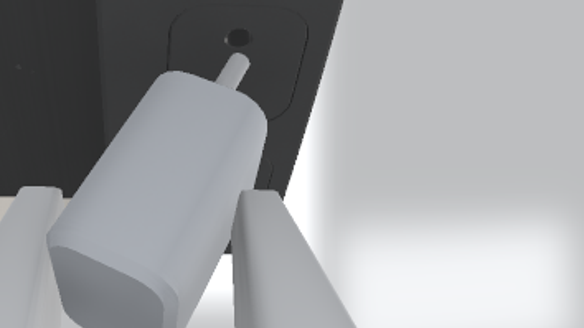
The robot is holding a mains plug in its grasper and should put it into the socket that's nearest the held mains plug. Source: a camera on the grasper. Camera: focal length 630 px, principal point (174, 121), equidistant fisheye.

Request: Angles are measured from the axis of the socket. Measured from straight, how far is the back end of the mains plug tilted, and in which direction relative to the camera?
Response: 6.1°, toward the camera
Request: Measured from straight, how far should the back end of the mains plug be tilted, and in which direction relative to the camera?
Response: 6.1°, away from the camera
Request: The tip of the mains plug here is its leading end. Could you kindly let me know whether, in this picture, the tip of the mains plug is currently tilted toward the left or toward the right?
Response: The tip is tilted toward the right.
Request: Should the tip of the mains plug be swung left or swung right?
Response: It should be swung left.
